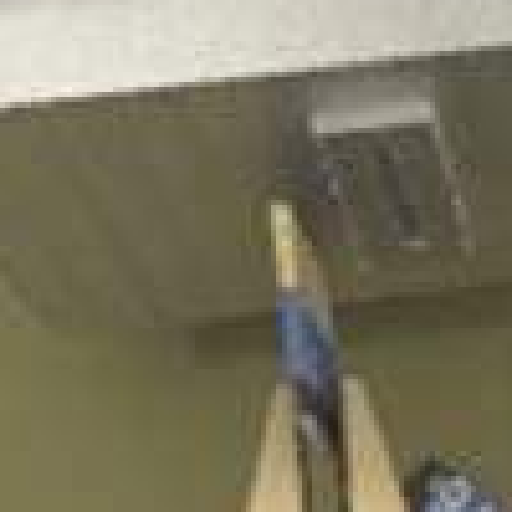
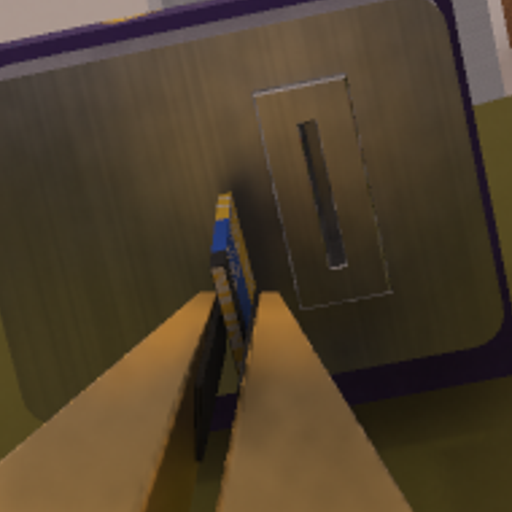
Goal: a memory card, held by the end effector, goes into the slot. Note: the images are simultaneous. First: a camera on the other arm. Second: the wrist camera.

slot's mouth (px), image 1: (397, 199)
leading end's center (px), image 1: (300, 245)
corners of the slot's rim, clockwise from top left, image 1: (370, 152), (392, 149), (422, 242), (402, 244)
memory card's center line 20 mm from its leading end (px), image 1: (316, 371)
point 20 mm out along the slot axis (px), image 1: (407, 327)
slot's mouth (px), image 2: (322, 195)
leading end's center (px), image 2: (242, 262)
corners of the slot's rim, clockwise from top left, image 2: (298, 124), (315, 121), (346, 265), (329, 268)
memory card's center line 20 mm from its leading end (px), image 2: (240, 312)
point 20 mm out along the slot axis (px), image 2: (321, 237)
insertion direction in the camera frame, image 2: [0.03, -0.14, 0.99]
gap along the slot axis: 0 mm
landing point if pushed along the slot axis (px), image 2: (242, 261)
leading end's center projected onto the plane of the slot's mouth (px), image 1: (300, 242)
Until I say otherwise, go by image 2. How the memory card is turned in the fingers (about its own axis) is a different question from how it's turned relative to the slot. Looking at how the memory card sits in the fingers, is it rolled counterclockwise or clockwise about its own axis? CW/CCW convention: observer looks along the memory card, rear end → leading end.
counterclockwise
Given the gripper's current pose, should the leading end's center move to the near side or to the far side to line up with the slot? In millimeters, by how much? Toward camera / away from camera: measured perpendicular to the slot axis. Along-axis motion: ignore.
near side, 13 mm
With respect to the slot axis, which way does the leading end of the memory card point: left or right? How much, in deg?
left, 3 deg
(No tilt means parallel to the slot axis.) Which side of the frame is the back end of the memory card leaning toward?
Right
